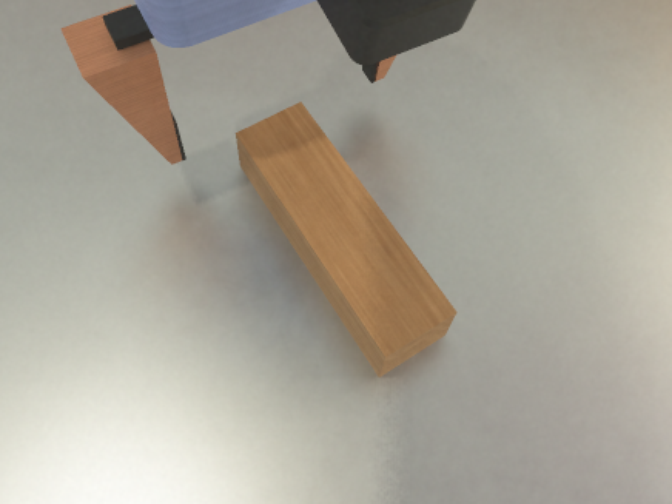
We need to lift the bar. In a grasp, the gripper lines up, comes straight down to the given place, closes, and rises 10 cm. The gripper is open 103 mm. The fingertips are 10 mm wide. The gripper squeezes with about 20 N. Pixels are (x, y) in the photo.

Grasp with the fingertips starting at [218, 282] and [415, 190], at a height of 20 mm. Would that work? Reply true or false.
true
